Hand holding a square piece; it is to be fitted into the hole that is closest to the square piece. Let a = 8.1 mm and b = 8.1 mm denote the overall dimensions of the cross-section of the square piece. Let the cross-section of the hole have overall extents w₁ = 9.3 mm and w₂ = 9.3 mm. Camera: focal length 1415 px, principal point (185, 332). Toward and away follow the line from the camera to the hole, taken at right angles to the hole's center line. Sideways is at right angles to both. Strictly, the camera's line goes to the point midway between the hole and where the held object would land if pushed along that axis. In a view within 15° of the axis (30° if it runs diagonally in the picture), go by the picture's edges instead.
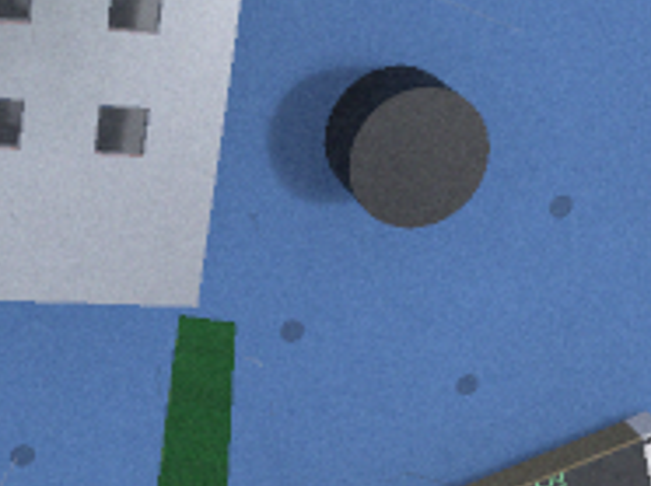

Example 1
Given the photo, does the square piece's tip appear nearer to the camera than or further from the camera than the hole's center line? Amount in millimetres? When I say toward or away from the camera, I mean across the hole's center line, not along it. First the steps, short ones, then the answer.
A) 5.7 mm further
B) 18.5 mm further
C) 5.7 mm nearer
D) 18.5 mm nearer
Tip at (203, 341), hole at (121, 131)
Gap along the axis ≈ 78.8 mm
Pushed straight in, it lands at (115, 166)
Its miss has a component of 28.1 px further from the camera
Scale that way ≈ 4.91 px/mm
Offset = 28.1 / 4.91 = 5.7 mm
Answer: A

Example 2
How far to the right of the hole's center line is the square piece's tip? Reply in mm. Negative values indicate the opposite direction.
-4.2

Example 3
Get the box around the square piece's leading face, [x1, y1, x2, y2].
[172, 313, 236, 369]

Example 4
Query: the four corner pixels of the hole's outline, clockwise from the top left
(100, 106), (148, 109), (142, 155), (95, 153)

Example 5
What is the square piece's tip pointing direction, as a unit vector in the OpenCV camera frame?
[0.06, -0.50, 0.86]

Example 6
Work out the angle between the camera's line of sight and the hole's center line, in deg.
20°
